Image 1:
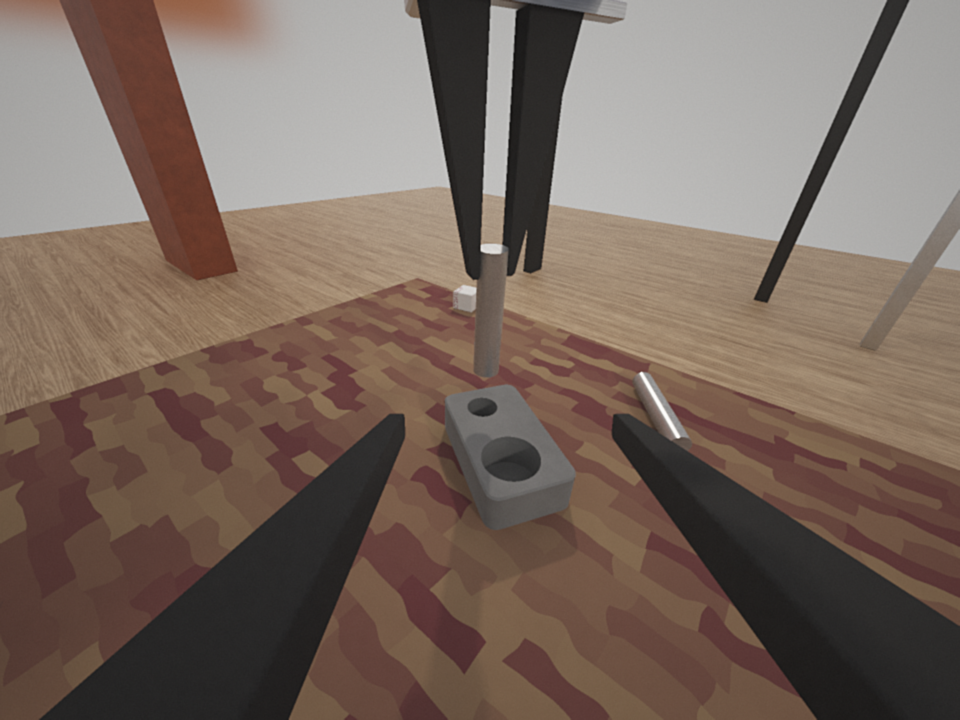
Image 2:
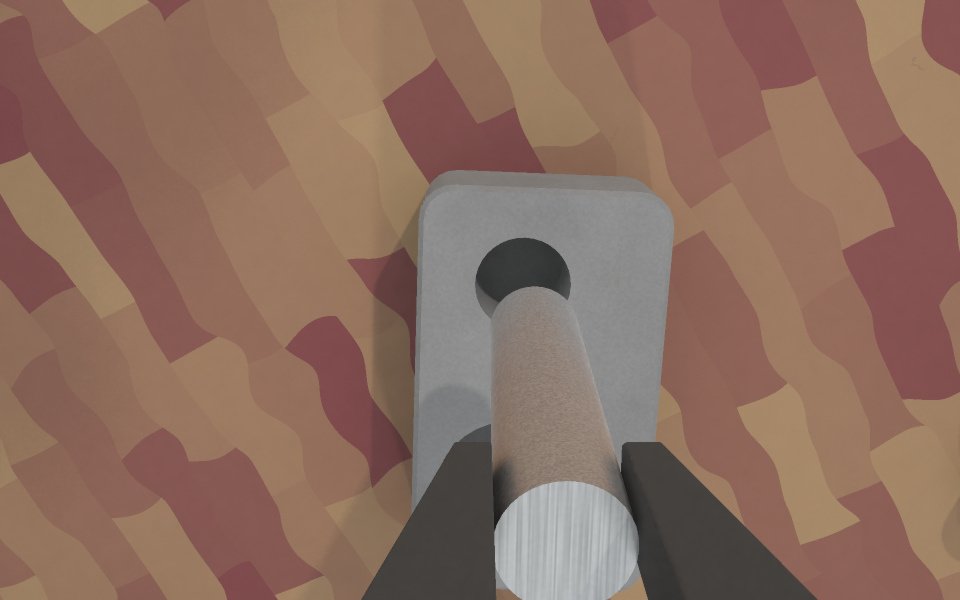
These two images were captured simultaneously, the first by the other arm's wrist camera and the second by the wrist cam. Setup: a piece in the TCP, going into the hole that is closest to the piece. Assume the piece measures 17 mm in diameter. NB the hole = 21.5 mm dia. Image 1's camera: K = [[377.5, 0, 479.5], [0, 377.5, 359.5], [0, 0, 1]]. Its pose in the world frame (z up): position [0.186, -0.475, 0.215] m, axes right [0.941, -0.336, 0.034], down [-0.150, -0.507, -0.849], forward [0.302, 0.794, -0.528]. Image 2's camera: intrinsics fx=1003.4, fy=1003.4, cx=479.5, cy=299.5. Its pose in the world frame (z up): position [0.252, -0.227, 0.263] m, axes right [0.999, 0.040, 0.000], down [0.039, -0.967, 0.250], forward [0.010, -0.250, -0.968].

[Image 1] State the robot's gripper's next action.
It's lined up and straight, so guide it straight in.
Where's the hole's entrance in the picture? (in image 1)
(482, 406)
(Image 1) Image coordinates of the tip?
(485, 370)
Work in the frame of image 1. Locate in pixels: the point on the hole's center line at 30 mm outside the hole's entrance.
(484, 371)
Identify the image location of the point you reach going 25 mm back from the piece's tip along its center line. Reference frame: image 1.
(487, 337)
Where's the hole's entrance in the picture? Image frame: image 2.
(522, 284)
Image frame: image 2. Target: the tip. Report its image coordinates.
(534, 328)
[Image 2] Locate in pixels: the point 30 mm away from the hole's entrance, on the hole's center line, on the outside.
(529, 321)
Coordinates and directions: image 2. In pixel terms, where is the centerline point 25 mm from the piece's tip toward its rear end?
(540, 374)
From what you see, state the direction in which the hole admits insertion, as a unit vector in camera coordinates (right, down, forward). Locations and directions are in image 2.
[0.00, -0.25, 0.97]
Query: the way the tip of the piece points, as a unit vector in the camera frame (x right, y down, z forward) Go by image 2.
[0.01, -0.28, 0.96]
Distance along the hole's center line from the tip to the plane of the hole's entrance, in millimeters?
32 mm
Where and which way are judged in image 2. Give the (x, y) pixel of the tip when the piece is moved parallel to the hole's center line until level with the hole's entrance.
(526, 289)
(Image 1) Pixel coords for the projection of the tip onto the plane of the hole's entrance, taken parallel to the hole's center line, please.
(484, 407)
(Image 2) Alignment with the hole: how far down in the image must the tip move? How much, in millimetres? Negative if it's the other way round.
-1
